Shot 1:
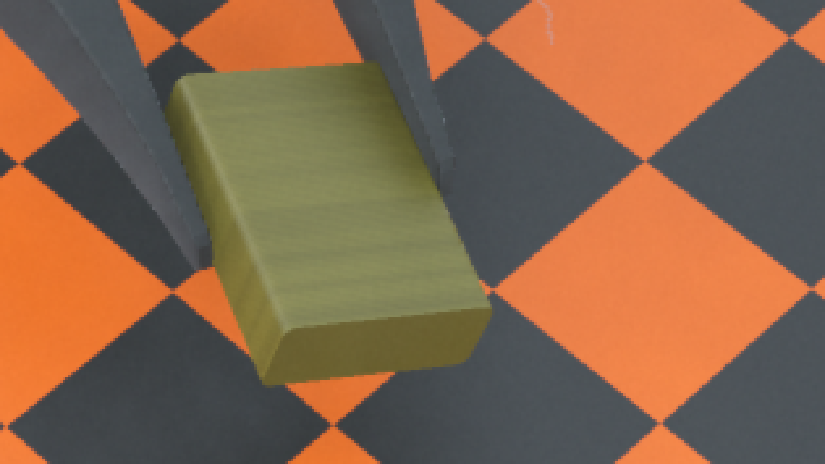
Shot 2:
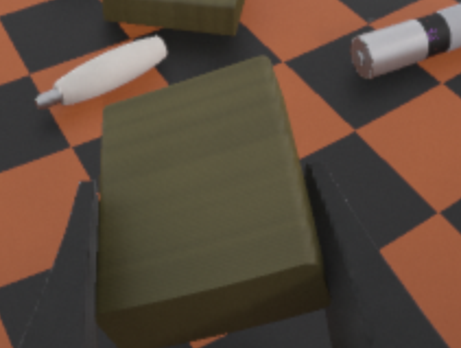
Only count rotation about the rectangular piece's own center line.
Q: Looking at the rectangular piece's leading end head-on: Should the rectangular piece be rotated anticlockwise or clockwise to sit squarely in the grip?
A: Anticlockwise

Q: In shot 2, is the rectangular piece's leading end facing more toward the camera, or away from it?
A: Away

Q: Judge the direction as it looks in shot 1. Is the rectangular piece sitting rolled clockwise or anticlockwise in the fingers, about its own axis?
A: Clockwise

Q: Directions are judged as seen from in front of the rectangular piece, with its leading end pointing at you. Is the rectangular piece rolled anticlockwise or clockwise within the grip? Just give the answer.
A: Clockwise

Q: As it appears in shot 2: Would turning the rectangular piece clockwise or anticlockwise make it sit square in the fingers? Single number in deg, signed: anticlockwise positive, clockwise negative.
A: -18
